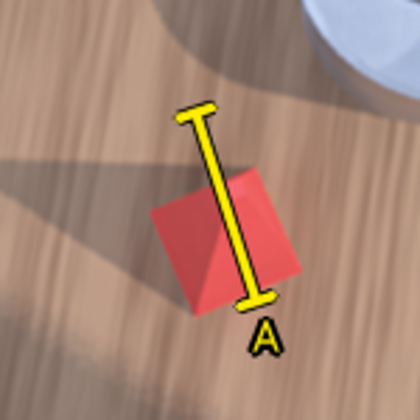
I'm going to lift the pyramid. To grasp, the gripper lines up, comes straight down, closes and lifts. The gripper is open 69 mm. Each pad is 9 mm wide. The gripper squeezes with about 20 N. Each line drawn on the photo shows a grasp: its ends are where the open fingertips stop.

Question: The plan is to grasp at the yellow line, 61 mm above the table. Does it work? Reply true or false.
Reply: true
